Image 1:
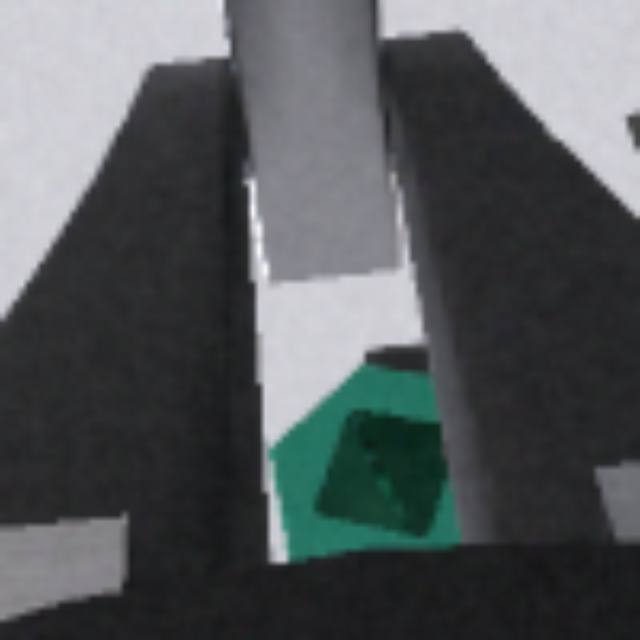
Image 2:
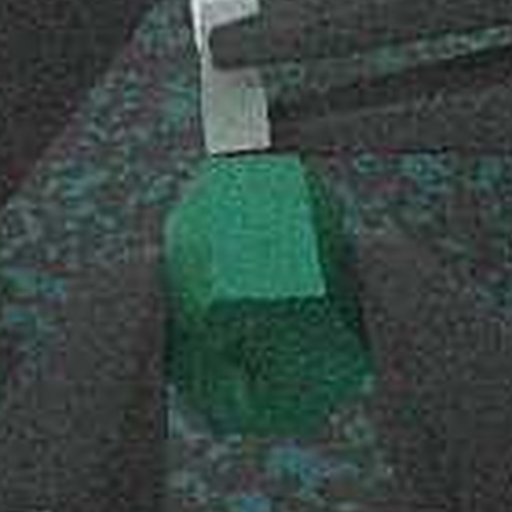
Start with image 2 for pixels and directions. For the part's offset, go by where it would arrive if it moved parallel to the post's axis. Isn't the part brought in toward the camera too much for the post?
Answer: No
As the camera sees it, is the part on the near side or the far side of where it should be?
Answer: the far side
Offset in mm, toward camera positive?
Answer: -2 mm
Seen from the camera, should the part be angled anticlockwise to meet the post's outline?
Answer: No
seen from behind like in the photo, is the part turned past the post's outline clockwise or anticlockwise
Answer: anticlockwise
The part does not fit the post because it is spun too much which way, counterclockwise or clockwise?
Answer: counterclockwise
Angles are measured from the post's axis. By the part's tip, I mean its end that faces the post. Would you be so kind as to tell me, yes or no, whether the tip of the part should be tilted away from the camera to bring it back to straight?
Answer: Yes
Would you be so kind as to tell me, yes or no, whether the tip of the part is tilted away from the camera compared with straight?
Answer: No
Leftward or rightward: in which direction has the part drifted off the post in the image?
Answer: Rightward
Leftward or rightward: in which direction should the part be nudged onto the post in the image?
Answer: Leftward
